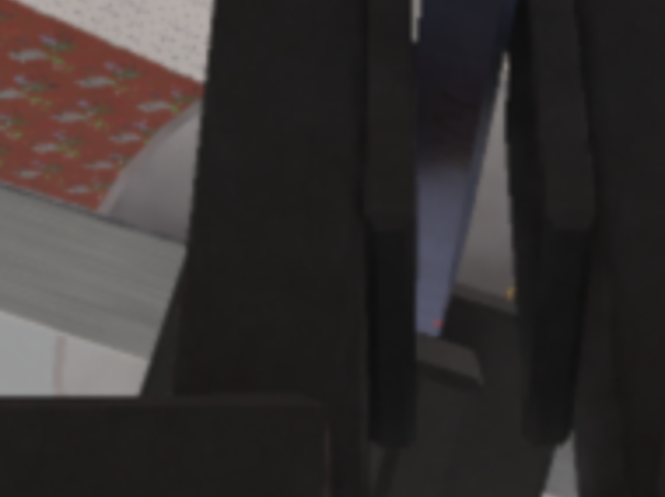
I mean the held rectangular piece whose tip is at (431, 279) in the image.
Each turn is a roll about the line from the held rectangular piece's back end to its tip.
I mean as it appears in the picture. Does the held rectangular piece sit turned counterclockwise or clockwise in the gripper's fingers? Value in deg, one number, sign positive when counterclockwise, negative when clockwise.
-18
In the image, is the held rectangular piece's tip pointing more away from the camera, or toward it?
Away
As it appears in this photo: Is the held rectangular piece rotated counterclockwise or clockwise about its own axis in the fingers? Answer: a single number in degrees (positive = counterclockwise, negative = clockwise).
-18
